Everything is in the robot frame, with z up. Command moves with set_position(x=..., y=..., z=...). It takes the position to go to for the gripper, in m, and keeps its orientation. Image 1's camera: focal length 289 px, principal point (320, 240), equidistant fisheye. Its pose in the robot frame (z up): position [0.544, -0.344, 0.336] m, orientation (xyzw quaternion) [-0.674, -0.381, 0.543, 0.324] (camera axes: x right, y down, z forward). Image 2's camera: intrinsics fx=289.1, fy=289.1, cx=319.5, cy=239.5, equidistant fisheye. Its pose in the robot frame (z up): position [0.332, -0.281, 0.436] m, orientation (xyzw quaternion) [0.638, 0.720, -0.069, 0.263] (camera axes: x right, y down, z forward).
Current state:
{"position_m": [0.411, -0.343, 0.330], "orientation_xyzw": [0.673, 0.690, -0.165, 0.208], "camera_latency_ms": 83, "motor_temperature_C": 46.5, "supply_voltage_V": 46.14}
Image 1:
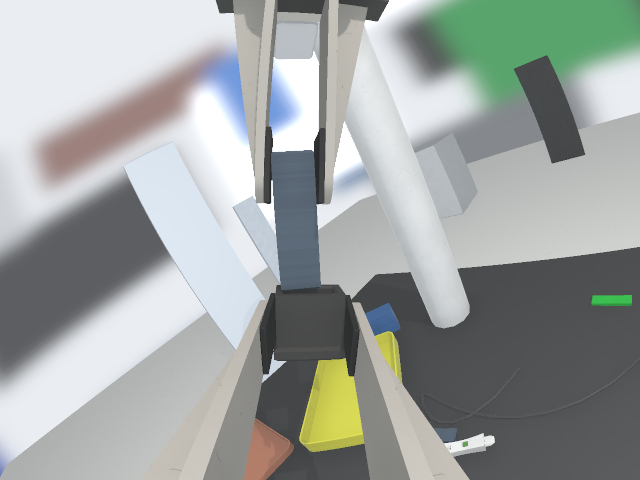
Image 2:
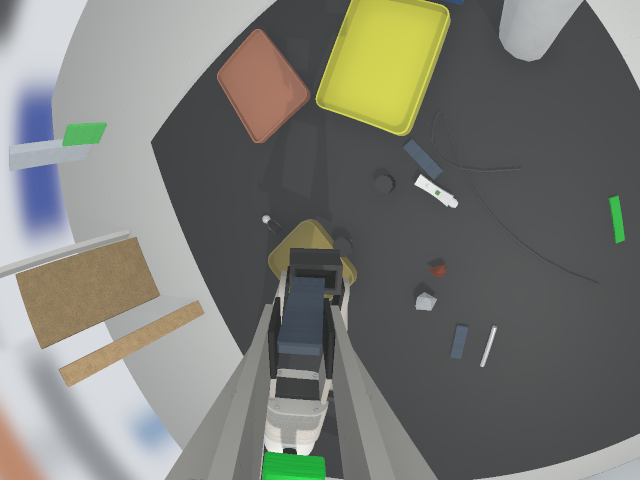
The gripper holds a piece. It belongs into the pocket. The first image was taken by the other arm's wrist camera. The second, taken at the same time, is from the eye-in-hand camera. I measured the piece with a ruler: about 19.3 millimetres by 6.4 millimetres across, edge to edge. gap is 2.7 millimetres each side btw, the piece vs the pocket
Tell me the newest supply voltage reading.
46.14 V
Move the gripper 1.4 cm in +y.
set_position(x=0.411, y=-0.329, z=0.330)
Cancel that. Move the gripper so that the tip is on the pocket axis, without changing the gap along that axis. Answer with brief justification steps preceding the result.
Now at [0.411, -0.343, 0.330]
Move by [-0.001, 0.004, -0.002]
x: 0.411 - 0.001 = 0.410
y: -0.343 + 0.004 = -0.339
z: 0.330 - 0.002 = 0.328
So: set_position(x=0.410, y=-0.339, z=0.328)
